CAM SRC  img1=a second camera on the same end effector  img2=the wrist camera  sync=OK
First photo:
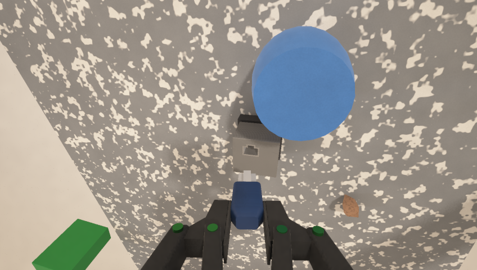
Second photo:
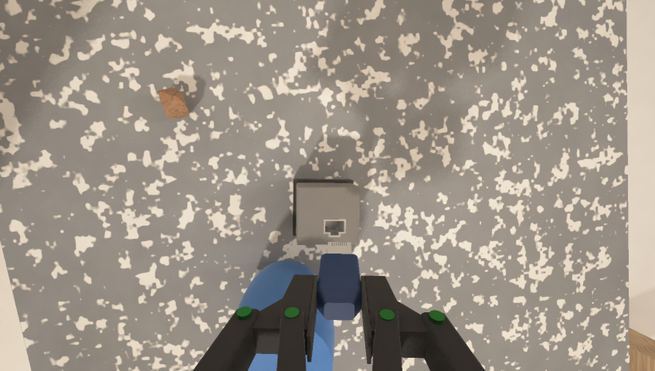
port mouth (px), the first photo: [250, 151]
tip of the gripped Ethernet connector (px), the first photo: [247, 177]
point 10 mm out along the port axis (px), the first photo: [248, 158]
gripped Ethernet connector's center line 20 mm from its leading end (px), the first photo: [247, 193]
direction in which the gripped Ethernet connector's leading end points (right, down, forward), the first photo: [0.04, -0.30, 0.95]
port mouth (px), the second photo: [334, 226]
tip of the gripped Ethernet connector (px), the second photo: [339, 247]
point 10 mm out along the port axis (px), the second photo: [337, 230]
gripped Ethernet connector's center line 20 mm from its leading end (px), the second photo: [339, 270]
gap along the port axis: 36.1 mm
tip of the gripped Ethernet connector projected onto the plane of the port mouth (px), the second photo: [329, 230]
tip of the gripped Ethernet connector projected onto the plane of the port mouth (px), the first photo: [254, 149]

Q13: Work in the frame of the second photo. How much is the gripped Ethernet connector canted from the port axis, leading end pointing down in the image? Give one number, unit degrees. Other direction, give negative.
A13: -12.1

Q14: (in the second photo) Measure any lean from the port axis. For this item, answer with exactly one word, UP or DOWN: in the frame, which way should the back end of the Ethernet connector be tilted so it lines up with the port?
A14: UP

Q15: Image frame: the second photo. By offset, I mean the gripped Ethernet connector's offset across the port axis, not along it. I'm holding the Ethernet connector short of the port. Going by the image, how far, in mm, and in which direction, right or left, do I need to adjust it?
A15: 3.3 mm, right

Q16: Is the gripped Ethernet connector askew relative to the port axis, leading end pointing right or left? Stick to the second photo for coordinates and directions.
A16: right

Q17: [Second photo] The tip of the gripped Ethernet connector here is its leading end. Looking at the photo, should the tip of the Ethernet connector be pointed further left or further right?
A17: It should be pointed further left.

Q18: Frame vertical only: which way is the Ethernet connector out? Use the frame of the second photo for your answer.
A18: Toward the bottom

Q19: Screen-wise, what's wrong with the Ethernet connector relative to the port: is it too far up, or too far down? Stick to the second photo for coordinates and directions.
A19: It's too far down on the screen.

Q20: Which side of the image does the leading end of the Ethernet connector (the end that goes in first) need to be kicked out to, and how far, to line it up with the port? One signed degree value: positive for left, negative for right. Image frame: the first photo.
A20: -6.9°
